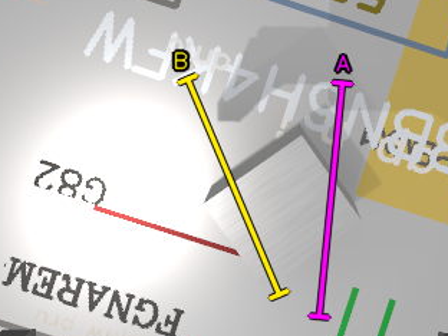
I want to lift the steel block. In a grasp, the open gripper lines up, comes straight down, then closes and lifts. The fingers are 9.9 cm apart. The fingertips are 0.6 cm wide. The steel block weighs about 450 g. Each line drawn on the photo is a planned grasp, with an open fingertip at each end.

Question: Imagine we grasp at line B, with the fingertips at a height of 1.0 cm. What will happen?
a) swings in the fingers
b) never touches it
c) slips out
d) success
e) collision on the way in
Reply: d
